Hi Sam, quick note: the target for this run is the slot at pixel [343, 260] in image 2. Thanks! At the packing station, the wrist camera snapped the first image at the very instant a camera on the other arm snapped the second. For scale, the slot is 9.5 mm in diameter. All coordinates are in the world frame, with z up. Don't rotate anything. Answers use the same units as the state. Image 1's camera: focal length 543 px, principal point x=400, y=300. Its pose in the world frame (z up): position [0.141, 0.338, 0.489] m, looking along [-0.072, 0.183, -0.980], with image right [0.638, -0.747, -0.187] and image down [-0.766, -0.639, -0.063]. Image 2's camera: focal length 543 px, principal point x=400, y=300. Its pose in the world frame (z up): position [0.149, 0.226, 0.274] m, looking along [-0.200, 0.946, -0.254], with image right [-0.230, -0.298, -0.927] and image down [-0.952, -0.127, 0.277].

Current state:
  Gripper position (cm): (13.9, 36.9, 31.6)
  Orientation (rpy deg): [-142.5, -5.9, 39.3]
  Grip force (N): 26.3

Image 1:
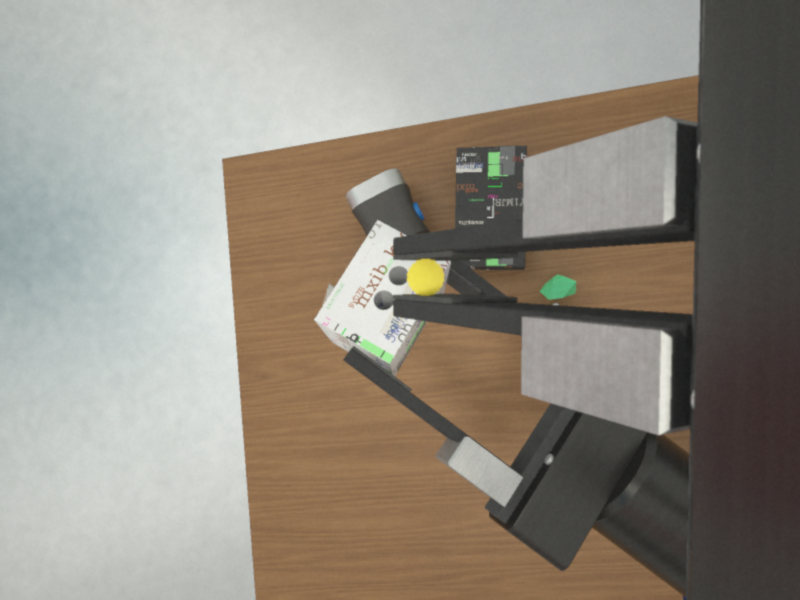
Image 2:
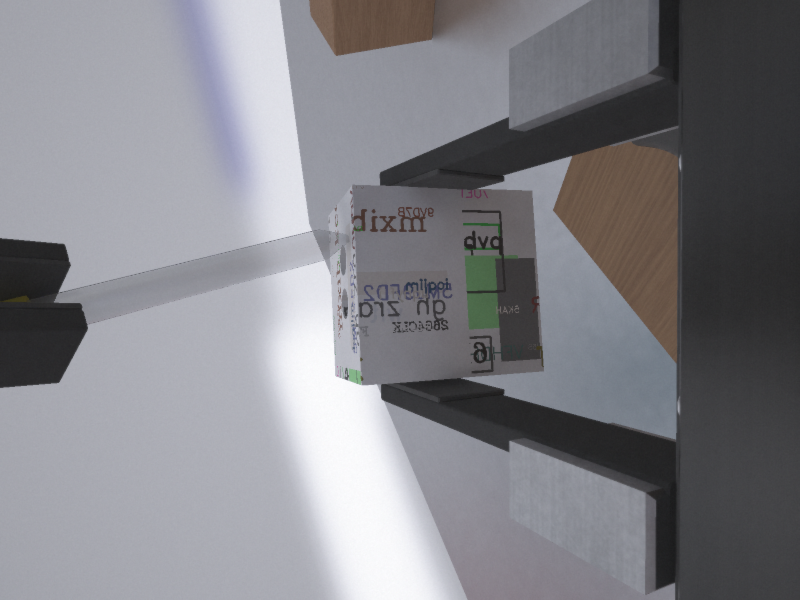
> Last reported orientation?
[-142.5, -5.9, 39.3]
